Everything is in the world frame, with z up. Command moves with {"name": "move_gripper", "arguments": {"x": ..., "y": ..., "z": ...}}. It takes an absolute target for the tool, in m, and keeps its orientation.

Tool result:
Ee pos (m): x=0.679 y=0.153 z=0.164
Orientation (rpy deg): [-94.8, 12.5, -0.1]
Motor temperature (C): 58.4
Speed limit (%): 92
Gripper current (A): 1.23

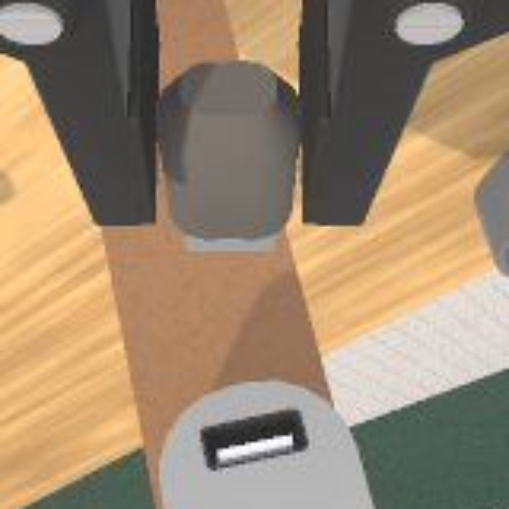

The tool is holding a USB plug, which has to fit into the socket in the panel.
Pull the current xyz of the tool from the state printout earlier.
x=0.679 y=0.153 z=0.164
